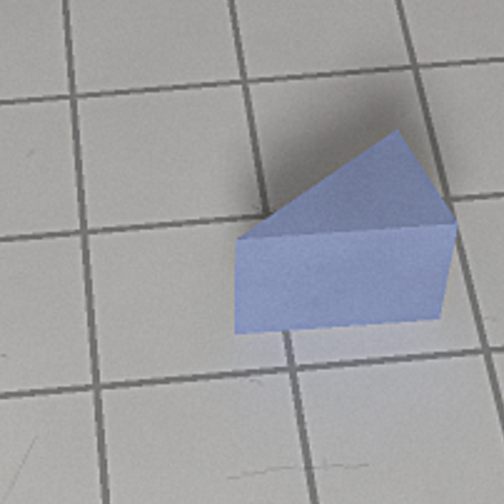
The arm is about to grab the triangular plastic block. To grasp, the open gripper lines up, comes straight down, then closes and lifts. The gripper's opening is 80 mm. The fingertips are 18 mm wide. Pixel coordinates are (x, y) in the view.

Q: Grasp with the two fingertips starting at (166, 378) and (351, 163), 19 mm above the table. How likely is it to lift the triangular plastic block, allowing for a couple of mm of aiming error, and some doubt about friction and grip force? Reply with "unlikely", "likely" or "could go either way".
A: could go either way
